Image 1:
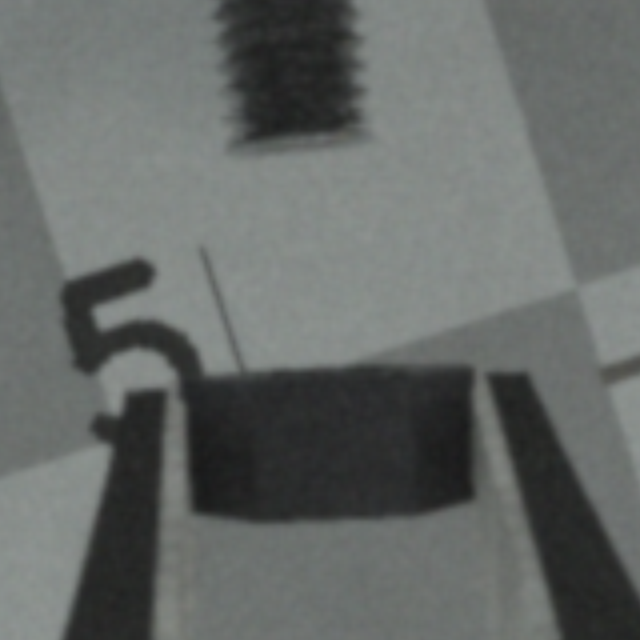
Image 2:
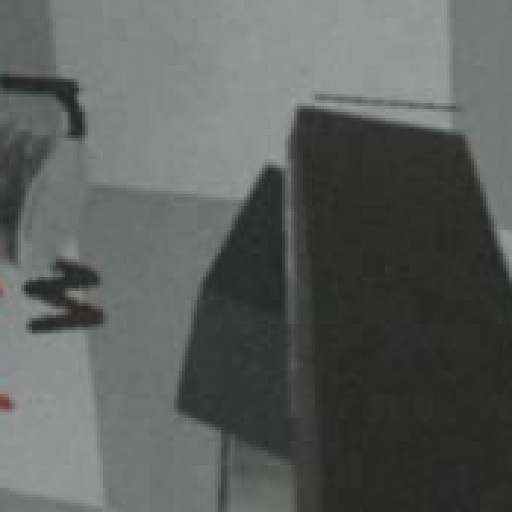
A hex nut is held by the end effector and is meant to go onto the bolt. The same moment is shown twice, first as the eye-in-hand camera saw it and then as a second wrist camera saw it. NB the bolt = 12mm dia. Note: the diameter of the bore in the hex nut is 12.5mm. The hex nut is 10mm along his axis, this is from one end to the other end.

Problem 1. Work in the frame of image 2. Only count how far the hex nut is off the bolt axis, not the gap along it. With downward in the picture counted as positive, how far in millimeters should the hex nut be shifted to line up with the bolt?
-1.2 mm
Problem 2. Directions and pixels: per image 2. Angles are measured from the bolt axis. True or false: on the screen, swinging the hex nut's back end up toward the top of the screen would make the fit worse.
False
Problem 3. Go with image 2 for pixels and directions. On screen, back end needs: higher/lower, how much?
Higher, 4°
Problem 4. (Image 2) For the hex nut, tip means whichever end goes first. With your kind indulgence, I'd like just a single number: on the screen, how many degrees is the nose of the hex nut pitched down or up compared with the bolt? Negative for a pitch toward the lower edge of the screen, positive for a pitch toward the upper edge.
+4°
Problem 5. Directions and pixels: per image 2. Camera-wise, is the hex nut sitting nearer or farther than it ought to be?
nearer
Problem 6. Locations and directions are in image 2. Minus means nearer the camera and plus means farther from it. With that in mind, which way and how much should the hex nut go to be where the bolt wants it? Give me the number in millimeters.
+2.2 mm
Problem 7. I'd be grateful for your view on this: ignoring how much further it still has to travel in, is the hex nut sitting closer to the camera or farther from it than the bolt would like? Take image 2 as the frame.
closer
